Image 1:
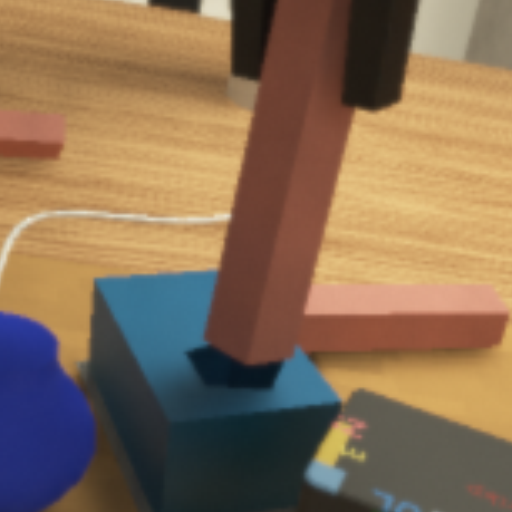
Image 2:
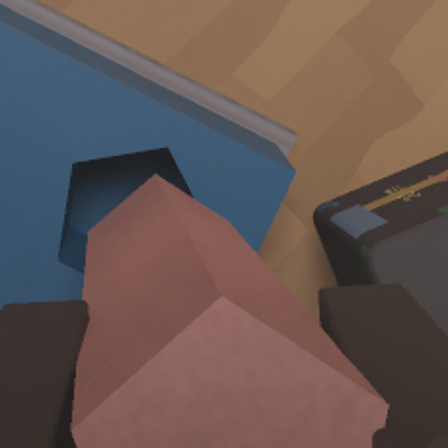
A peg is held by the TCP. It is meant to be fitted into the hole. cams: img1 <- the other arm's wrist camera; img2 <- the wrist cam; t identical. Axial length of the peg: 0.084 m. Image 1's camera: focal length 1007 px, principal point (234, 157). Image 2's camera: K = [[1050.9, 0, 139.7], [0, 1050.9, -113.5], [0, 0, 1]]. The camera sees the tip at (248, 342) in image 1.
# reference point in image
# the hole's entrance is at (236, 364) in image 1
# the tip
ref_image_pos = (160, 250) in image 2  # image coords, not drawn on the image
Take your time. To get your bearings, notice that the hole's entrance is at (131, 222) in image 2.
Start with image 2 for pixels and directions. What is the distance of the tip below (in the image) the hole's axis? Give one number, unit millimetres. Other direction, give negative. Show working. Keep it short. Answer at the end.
Tip at (160, 250), hole at (131, 222)
Gap along the axis ≈ 8.1 mm
Pushed straight in, it lands at (159, 235)
Its miss has a component of 13.8 px down in the image
Scale that way ≈ 6.96 px/mm
Offset = 13.8 / 6.96 = 2.0 mm
Answer: 2.0
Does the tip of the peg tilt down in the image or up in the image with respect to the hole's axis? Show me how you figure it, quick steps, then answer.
Tip at (160, 250)
50 mm back along its center line: (189, 338)
If it were straight, that would be at (165, 393)
The difference has a component of 53.5 px up in the image
At about 11.23 px/mm, that's 53.5 / 11.23 = 4.8 mm
Its back end leans asin(4.8 / 50) = 6° that way, so its tip points down in the image
Answer: Down
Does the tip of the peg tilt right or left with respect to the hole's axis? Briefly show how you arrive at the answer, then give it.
Tip at (160, 250)
50 mm back along its center line: (189, 338)
If it were straight, that would be at (165, 393)
The difference has a component of 24.7 px right
At about 10.86 px/mm, that's 24.7 / 10.86 = 2.3 mm
Its back end leans asin(2.3 / 50) = 3° that way, so its tip points left
Answer: Left
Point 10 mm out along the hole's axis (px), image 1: (241, 324)
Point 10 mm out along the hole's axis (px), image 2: (129, 239)
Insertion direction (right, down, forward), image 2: [0.01, 0.08, 1.00]
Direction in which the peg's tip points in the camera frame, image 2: [-0.04, 0.18, 0.98]
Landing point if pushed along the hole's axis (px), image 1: (244, 374)
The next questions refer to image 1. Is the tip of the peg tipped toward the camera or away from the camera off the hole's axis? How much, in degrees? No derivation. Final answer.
Toward, 3°
